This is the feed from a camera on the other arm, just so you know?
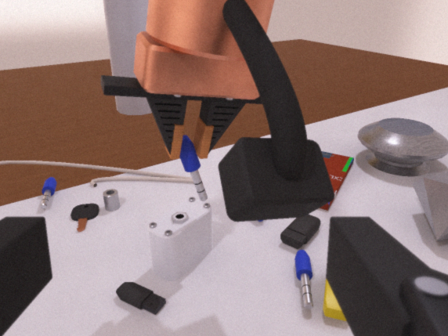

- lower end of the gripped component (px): (204, 199)
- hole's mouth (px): (179, 216)
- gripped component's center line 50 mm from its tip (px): (184, 144)
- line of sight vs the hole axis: 55 degrees
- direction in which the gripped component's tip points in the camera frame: [0.25, 0.83, 0.51]
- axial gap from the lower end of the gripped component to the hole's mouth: 11.7 mm
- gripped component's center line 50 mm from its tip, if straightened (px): (202, 139)
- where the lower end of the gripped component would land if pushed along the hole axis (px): (204, 212)
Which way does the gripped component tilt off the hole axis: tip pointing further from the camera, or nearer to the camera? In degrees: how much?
further, 3 degrees
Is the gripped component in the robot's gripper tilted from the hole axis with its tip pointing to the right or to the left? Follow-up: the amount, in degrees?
right, 15 degrees
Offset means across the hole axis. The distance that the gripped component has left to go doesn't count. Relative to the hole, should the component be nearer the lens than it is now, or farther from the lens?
Nearer
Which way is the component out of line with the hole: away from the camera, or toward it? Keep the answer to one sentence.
It is out of line away from the camera.
